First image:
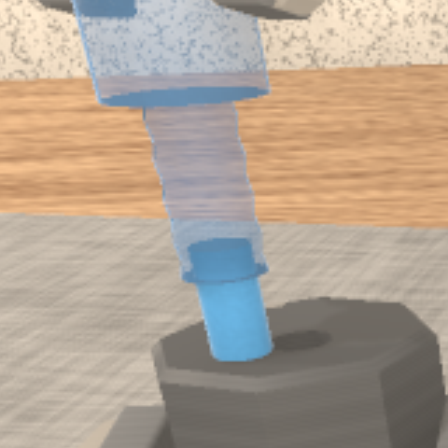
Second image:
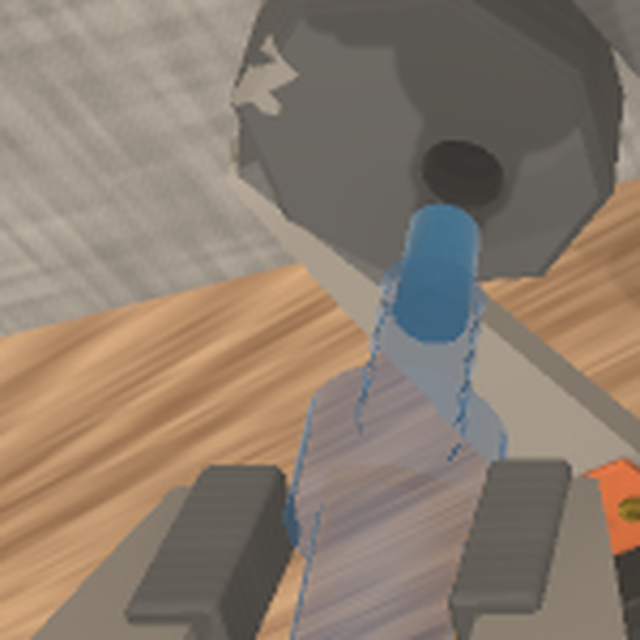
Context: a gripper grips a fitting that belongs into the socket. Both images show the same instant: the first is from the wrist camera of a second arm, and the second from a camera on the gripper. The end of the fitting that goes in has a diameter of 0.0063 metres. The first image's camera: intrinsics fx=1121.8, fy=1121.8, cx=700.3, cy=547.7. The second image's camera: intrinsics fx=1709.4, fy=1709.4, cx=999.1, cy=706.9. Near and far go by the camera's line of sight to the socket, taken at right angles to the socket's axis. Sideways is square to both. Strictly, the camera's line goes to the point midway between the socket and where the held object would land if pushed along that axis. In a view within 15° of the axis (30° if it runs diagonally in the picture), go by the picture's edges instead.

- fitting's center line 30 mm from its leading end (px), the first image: (177, 56)
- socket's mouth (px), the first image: (300, 340)
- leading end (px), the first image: (243, 352)
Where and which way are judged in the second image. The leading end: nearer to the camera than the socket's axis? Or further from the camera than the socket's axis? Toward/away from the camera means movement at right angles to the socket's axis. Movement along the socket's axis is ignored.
further
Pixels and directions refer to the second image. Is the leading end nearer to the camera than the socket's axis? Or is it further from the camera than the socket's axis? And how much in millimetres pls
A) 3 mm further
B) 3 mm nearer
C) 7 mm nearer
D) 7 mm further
D
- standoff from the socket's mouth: 0 mm
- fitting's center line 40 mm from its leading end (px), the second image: (386, 558)
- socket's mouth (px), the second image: (463, 174)
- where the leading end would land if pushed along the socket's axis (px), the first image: (243, 354)
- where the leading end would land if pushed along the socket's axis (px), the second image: (446, 229)
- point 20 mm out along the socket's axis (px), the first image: (264, 156)
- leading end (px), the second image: (445, 230)
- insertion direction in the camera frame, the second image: [-0.07, -0.81, 0.59]
